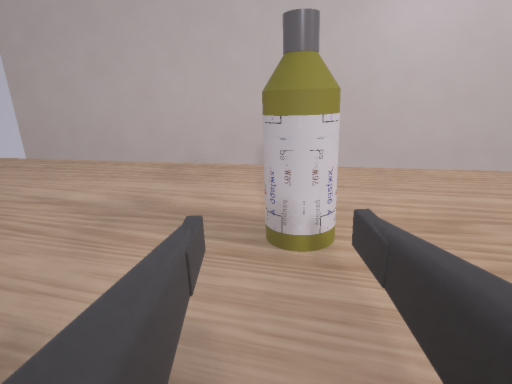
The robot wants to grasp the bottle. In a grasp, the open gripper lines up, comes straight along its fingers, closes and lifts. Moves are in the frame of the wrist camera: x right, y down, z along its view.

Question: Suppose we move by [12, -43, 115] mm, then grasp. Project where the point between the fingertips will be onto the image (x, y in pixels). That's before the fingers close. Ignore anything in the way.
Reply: [282, 160]

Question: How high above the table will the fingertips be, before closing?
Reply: 73 mm

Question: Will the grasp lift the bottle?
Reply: No
